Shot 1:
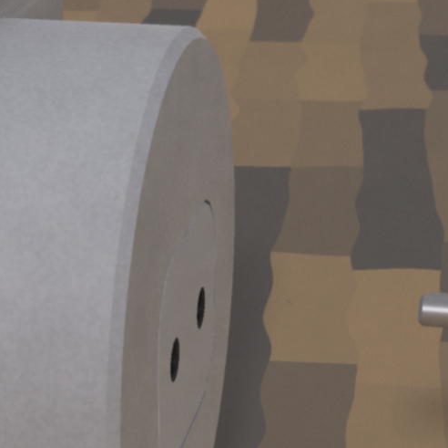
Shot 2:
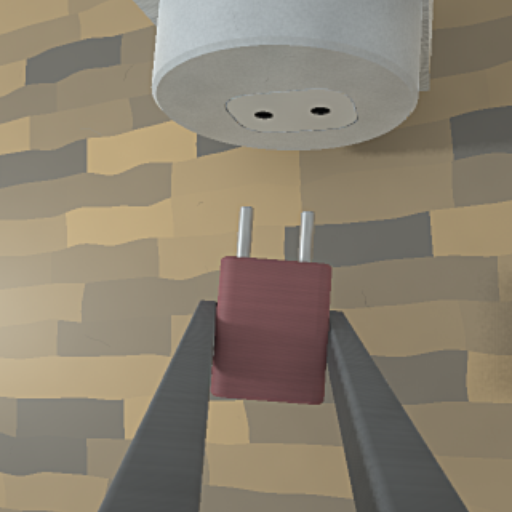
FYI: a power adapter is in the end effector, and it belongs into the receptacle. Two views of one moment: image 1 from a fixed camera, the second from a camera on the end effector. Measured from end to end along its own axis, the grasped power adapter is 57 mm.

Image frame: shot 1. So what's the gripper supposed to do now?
Twist the power adapter 22 degrees counterclockwise, as seen from its tail end. Move the power adapter 6.4 mm toward the bottom of the picture and 3.2 mm to the far side. Then slide it straight in.
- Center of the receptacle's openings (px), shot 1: (188, 333)
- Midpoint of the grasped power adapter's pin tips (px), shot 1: (424, 308)
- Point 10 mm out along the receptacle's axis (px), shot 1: (256, 339)
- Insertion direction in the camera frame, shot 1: [-0.96, -0.08, 0.26]
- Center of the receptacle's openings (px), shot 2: (291, 113)
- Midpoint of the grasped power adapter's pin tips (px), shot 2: (277, 209)
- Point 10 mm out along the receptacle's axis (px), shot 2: (289, 142)
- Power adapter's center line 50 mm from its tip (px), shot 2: (266, 372)
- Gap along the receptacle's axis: 33.7 mm
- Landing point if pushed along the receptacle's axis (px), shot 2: (285, 104)
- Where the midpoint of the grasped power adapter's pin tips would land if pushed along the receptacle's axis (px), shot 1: (188, 289)
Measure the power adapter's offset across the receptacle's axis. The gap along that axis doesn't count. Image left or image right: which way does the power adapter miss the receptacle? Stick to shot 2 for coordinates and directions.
Image left
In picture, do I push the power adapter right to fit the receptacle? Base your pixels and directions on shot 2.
Yes
